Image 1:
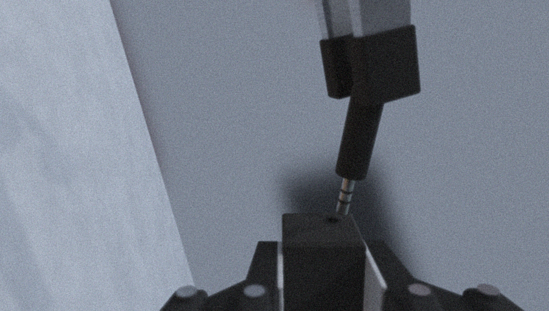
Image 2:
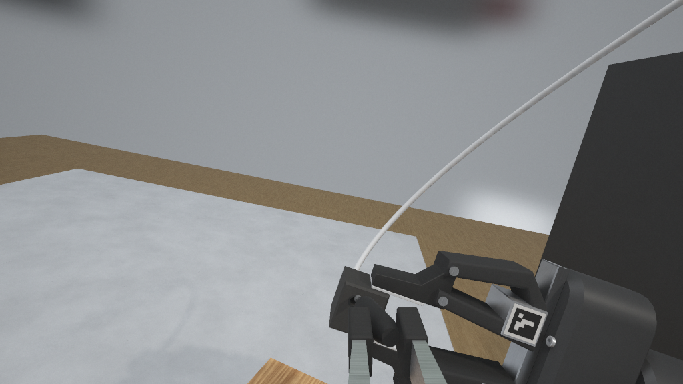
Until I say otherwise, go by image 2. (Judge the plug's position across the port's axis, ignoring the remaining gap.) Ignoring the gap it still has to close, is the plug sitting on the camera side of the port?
Yes

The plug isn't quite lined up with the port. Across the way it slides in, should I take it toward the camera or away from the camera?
away

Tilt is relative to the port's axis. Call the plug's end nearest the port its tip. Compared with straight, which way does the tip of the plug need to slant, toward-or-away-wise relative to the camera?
Toward the camera

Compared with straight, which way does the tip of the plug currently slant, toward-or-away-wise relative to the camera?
Away from the camera

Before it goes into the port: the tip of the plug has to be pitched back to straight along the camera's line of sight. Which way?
Toward the lens

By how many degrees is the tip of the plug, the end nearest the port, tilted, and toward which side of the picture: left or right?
11° to the left

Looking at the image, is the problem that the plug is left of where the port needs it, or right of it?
It's right of it.

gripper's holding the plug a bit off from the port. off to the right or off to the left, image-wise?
to the right
